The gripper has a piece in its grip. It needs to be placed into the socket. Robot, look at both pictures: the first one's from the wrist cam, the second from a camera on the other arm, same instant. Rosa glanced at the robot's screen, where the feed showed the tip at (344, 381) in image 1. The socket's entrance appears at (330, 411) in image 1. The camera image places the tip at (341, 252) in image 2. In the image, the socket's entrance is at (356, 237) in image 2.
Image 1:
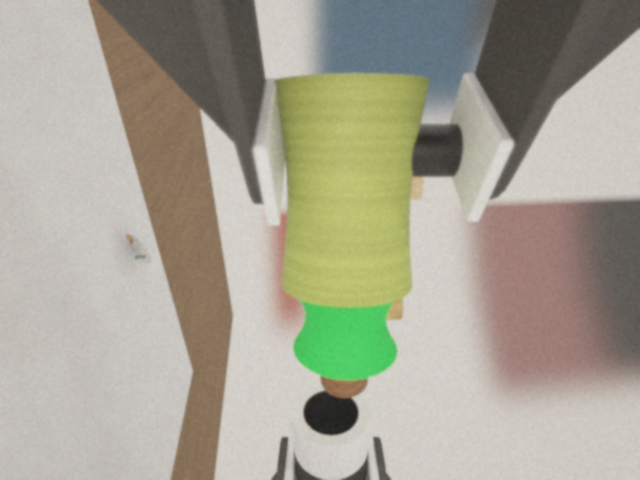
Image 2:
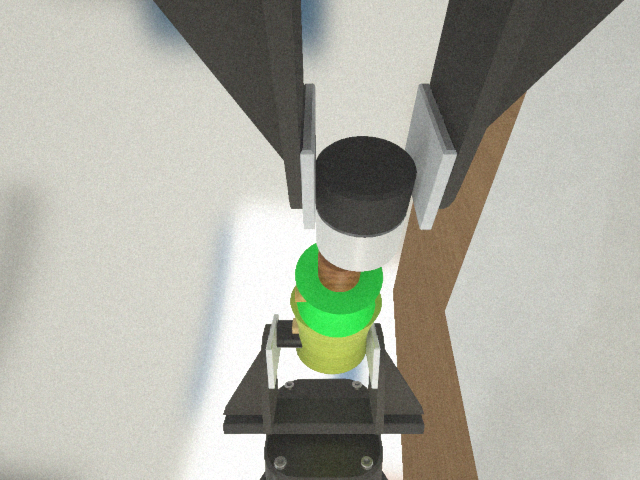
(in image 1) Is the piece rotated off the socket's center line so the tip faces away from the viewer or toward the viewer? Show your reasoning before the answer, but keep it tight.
If it were straight, the piece would be seen about 46° from end-on
It's seen about 51° from end-on
Its back end leans 51 - 46 = 5° away from the viewer, so its tip points toward the viewer
So: toward
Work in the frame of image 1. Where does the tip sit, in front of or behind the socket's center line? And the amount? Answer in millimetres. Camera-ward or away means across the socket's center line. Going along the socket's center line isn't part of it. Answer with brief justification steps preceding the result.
Image 1: tip at (344, 381), socket at (330, 411)
Image 2: tip at (341, 252), socket at (356, 237)
Let g be the gap along the axis, d the offset away from image 1's camera, and s the offset to the right in image 1
s ≈ 3.6 mm
In image 1 it looks 7.2 mm out along the axis: 0.67 g + 0.74 d - 0.02 s = 7.2
In image 2 it looks 4.6 mm out along the axis: 0.66 g - 0.74 d + 0.15 s = 4.6
Solving: g = 8.5 mm, d = 2.1 mm
So: behind, 2.1 mm
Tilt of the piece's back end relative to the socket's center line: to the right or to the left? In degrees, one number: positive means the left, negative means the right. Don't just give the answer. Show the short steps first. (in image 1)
Tip at (344, 381)
50 mm back along its center line: (348, 199)
If it were straight, that would be at (346, 204)
The difference has a component of 2.1 px to the right
At about 4.48 px/mm, that's 2.1 / 4.48 = 0.5 mm
Its back end leans asin(0.5 / 50) = 1° that way, so its tip points to the left
So: -1
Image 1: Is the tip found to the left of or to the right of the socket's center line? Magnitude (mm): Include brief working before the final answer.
Tip at (344, 381), socket at (330, 411)
Gap along the axis ≈ 8.6 mm
Pushed straight in, it lands at (343, 405)
Its miss has a component of 12.8 px to the right
Scale that way ≈ 3.6 px/mm
Offset = 12.8 / 3.6 = 3.6 mm
So: right, 3.6 mm
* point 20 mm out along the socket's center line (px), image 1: (330, 352)
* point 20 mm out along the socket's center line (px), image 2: (351, 281)
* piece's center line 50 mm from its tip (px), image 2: (333, 323)
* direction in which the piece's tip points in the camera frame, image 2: [0.01, -0.58, -0.81]
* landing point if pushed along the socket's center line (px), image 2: (342, 232)
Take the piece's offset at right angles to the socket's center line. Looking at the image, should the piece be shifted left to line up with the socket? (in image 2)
No
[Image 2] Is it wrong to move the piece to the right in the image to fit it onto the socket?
No
